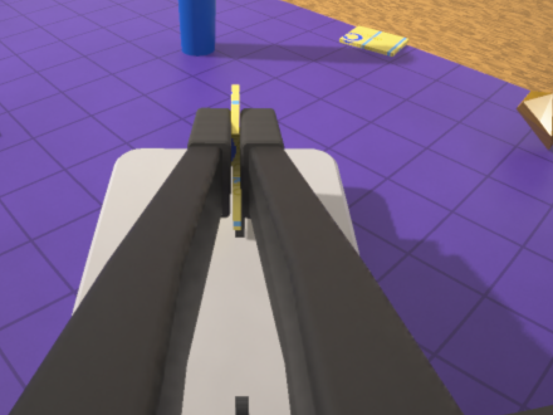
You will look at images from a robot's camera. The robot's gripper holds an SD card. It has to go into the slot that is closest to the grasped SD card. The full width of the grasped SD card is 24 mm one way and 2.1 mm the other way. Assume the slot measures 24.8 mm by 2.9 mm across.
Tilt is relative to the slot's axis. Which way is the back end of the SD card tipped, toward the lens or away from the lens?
Toward the lens

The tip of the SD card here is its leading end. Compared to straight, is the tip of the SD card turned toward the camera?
No

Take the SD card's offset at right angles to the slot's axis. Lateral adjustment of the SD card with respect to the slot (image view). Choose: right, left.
Right
